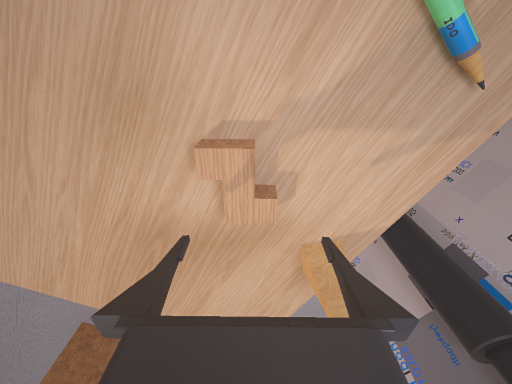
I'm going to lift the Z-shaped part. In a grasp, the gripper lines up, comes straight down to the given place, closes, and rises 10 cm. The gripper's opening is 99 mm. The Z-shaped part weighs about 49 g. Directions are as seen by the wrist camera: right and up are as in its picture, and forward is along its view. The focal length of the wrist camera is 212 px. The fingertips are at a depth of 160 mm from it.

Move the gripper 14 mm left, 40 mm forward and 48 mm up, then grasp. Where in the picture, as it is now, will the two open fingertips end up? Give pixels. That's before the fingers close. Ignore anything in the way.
(188, 177) and (293, 178)

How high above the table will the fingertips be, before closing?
5 mm

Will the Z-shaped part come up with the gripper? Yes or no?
Yes
